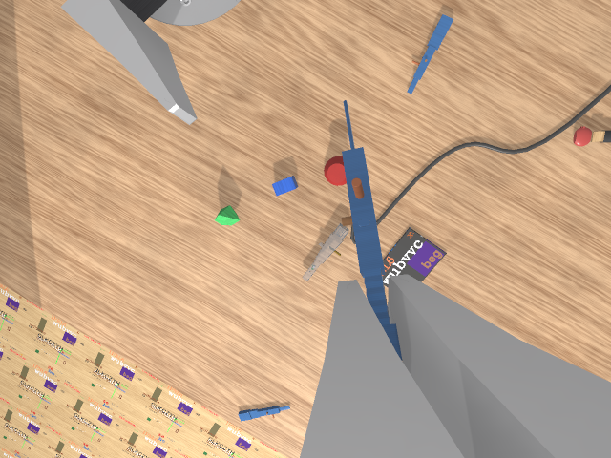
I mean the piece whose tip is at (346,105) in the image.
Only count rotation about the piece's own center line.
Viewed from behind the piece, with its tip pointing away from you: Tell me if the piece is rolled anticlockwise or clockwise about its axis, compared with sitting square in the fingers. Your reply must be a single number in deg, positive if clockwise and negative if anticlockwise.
-14
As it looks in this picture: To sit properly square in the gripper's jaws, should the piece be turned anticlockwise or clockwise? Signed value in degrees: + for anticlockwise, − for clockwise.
-14
